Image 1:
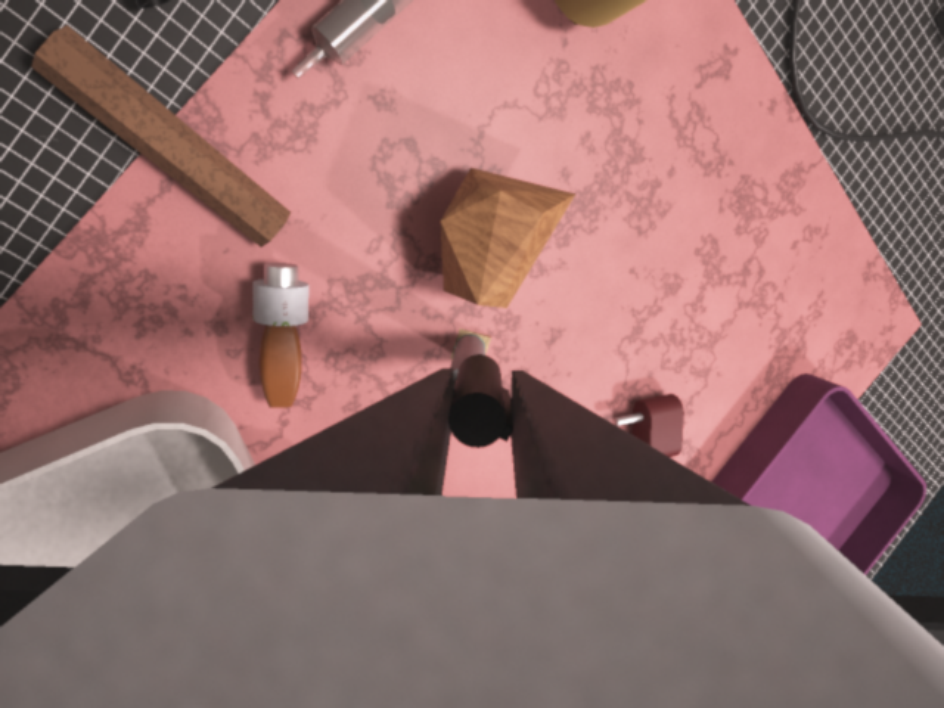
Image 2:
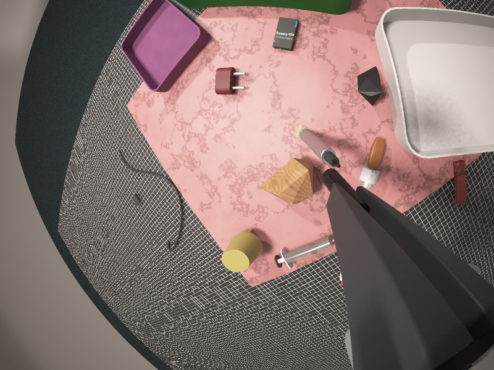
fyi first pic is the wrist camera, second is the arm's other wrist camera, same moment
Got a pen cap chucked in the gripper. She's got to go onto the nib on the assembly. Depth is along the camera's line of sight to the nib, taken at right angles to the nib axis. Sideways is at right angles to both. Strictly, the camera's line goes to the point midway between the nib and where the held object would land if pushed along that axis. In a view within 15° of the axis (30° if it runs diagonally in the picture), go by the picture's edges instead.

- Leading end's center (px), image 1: [479, 375]
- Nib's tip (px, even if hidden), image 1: [462, 403]
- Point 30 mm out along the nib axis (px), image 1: [459, 429]
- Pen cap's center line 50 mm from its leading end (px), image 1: [477, 417]
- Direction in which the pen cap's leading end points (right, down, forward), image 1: [0.02, -0.18, 0.98]
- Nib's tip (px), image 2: [339, 166]
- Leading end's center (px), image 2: [330, 176]
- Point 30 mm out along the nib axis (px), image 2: [355, 182]
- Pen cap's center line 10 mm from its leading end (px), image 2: [334, 182]
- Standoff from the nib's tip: 0.1 mm
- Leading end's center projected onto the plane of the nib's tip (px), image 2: [329, 176]
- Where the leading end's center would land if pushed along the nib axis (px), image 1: [479, 375]
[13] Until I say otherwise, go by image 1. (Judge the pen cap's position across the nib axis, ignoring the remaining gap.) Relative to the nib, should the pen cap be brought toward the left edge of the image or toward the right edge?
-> It should be brought toward the left edge.
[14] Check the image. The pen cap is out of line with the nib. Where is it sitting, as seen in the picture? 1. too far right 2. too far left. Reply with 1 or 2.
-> 1
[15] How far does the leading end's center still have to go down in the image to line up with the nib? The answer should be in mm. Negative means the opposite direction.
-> 9.5
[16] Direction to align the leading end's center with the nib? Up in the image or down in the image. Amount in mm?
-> Down, 9.5 mm
